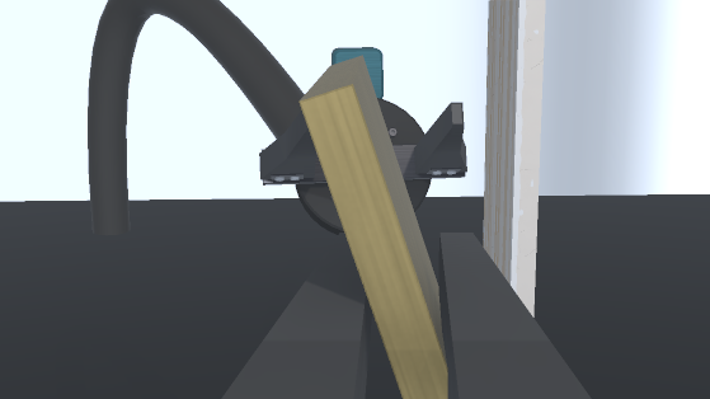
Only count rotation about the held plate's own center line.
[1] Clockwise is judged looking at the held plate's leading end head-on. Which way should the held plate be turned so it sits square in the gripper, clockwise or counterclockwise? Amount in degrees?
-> counterclockwise, 18°
